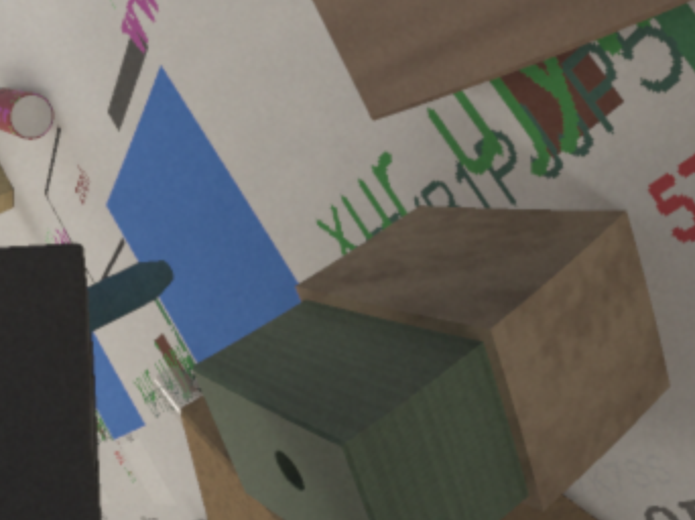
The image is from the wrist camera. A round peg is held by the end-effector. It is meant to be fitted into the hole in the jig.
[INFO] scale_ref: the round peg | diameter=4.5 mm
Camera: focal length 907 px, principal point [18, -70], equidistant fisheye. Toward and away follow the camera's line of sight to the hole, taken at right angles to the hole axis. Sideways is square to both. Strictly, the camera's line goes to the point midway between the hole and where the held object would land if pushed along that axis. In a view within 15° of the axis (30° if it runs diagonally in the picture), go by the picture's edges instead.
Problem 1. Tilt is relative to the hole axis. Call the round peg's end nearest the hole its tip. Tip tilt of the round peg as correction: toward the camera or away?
As correction, the tip should be tilted 5° toward the camera.
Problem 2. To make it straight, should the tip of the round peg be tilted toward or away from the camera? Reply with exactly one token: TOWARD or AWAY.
TOWARD
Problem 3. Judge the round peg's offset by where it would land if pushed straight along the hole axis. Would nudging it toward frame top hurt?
Yes
